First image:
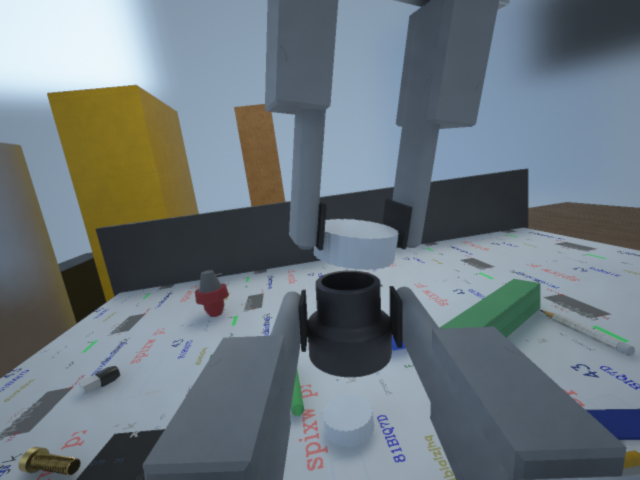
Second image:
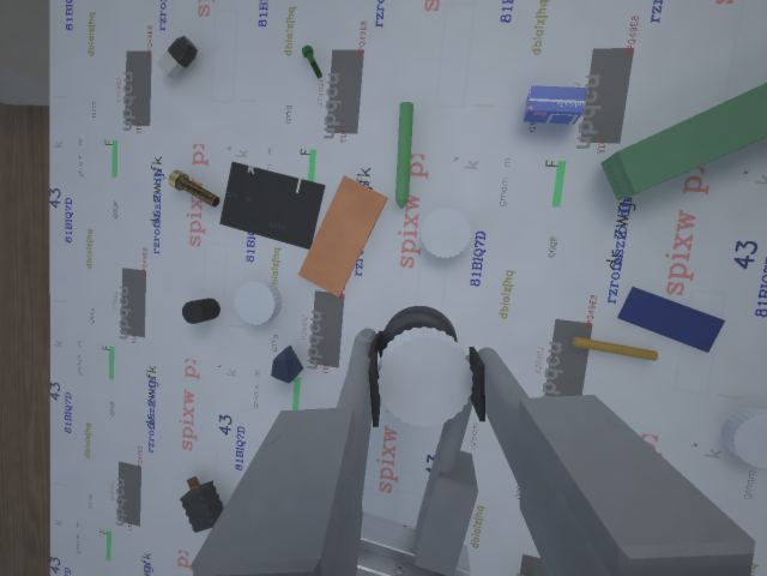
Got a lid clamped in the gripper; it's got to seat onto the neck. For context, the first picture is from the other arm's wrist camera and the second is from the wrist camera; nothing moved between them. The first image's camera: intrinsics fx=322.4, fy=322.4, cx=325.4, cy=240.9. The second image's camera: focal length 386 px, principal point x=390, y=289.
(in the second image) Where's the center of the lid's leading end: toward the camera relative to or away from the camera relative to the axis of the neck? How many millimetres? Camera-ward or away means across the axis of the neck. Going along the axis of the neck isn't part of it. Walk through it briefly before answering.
The second image: leading end at x=422, y=369, neck at x=415, y=363
The first image: leading end at x=353, y=255, neck at x=347, y=280
Let g be the gap along the axis, d the offset away from the second image's camera, and s the offset to the right in the second image
s ≈ 3.4 mm
In the second image it looks 1.7 mm out along the axis: 0.32 g + 0.95 d - 0.03 s = 1.7
In the first image it looks 11.2 mm out along the axis: 0.94 g - 0.34 d + 0.05 s = 11.2
Solving: g = 11.1 mm, d = -1.8 mm
So: 1.8 mm toward

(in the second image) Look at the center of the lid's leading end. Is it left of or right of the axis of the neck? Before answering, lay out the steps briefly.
Leading end at x=422, y=369, neck at x=415, y=363
Gap along the axis ≈ 11.1 mm
Pushed straight on, it lands at x=424, y=361
Its miss has a component of 7.8 px right
Scale that way ≈ 2.27 px/mm
Offset = 7.8 / 2.27 = 3.4 mm
So: right

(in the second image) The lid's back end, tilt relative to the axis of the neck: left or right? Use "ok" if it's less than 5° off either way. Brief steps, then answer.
Leading end at x=422, y=369
10 mm back along its center line: x=424, y=379
If it were straight, that would be at x=421, y=377
The difference has a component of 3.1 px right
At about 2.59 px/mm, that's 3.1 / 2.59 = 1.2 mm
Its back end leans asin(1.2 / 10) = 7° that way, so its leading end points left
So: right
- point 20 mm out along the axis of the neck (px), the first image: x=346, y=237
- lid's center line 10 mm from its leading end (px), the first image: x=355, y=234
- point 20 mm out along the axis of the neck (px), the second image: x=412, y=379
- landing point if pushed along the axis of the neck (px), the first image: x=354, y=278

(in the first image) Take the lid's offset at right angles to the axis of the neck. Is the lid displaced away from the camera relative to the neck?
Yes

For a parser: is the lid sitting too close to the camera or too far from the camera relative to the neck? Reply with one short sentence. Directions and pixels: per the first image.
It is too far from the camera.

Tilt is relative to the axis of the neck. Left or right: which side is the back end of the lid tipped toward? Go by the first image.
Right
